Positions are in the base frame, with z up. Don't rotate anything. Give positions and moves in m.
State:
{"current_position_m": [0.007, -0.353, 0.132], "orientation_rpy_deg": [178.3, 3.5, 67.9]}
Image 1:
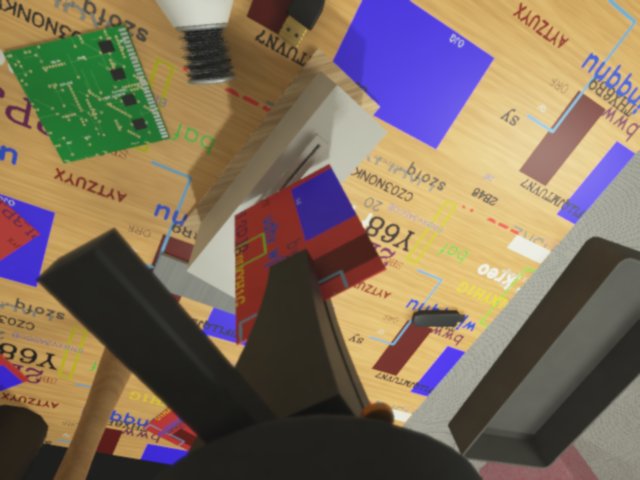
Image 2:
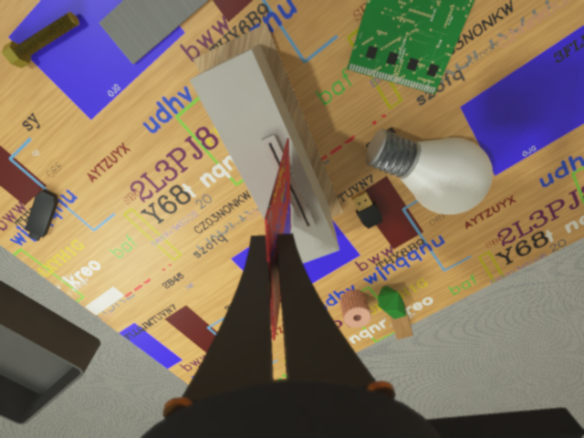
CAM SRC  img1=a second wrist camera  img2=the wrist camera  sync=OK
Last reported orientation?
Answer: [178.3, 3.5, 67.9]
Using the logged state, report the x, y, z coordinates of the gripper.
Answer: [0.007, -0.353, 0.132]
